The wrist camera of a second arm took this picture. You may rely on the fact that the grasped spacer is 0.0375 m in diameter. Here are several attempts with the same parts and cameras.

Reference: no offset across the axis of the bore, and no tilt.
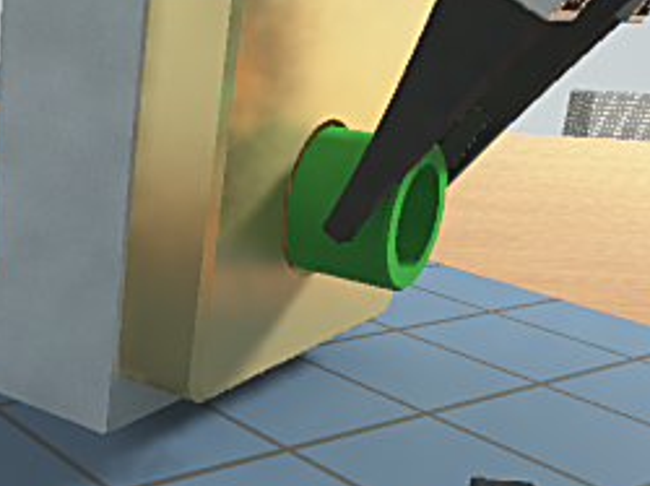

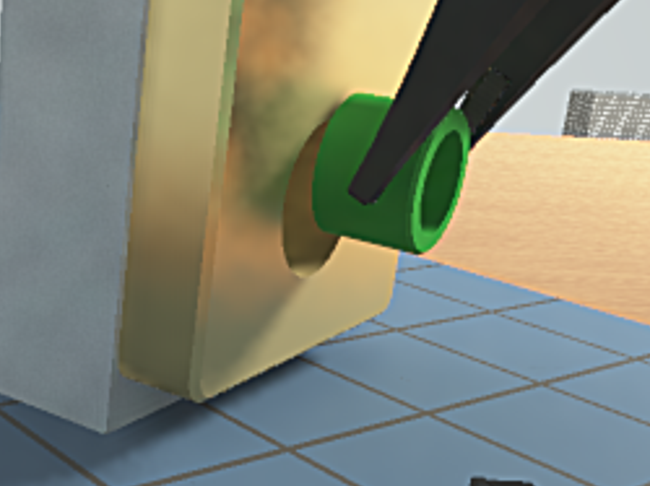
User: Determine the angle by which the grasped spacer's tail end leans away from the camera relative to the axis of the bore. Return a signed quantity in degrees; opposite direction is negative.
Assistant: +1.0
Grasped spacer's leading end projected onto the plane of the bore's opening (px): [342, 163]

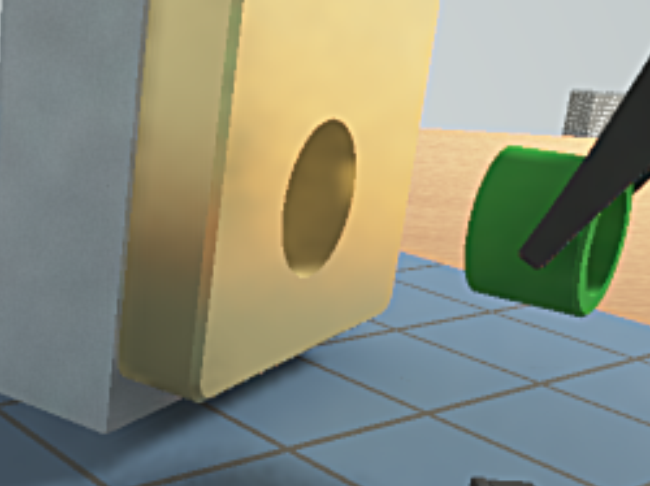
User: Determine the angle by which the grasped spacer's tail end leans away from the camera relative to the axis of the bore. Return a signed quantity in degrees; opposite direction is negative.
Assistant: -2.4
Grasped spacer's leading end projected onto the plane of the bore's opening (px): [350, 192]

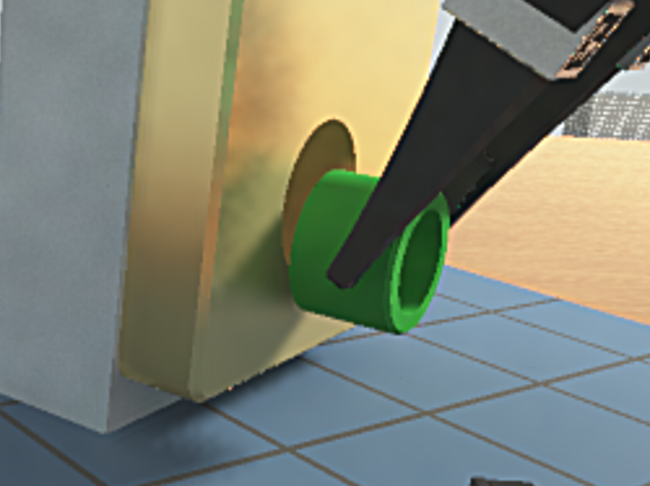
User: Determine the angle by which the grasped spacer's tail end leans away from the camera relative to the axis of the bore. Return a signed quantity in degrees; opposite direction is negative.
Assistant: 0.0
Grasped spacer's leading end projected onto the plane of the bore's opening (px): [314, 239]

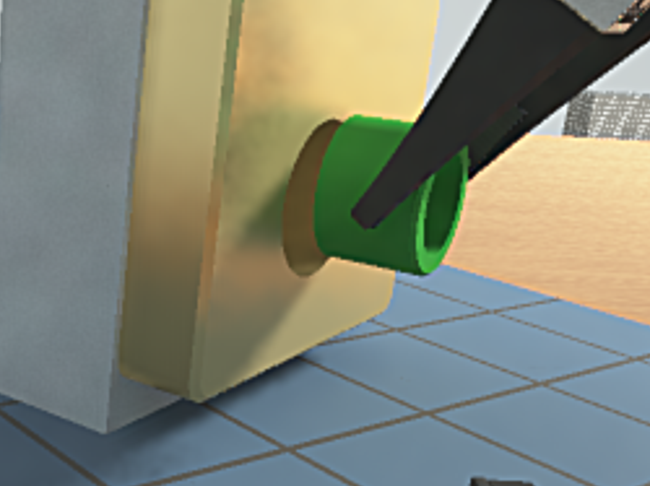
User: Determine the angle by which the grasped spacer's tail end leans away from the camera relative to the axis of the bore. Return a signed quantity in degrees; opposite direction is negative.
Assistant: +1.9
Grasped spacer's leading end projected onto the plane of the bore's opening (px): [334, 184]

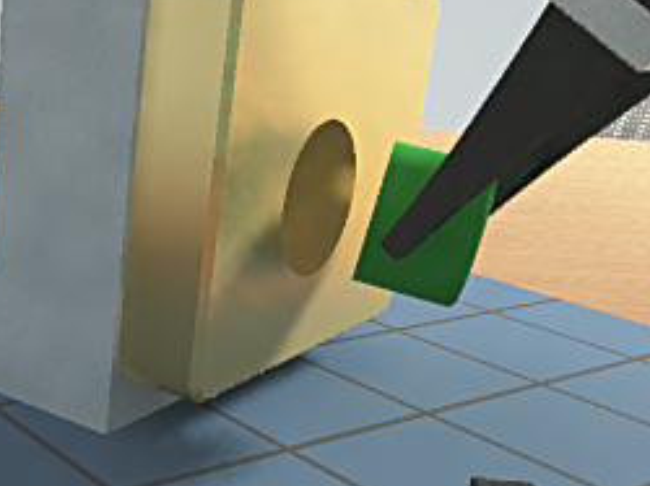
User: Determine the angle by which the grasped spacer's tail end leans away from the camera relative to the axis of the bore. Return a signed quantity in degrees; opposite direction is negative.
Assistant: +20.8
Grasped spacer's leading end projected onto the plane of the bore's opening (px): [334, 203]

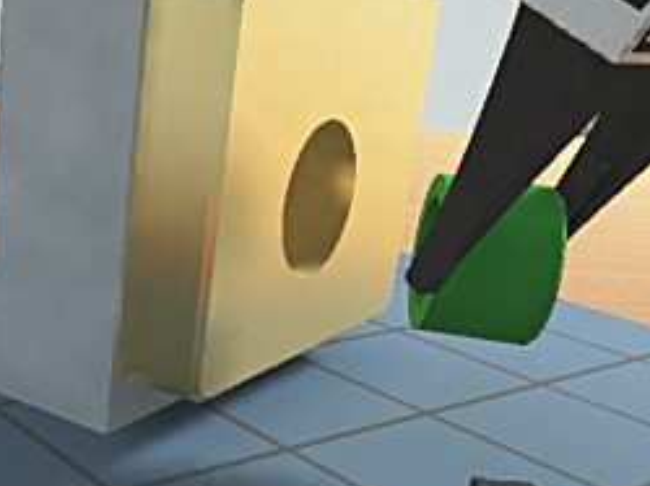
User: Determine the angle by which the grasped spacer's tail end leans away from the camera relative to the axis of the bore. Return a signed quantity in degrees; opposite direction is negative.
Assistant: +27.9
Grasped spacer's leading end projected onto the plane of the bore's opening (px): [306, 226]

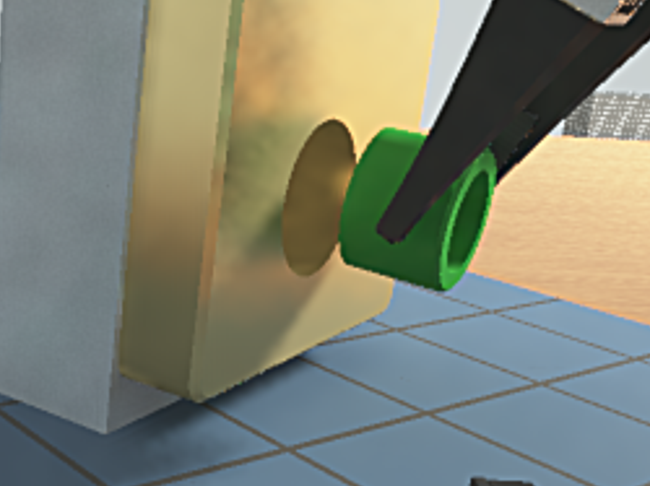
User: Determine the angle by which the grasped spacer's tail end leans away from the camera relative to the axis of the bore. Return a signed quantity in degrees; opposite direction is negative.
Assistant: +2.7
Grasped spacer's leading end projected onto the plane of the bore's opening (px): [341, 191]
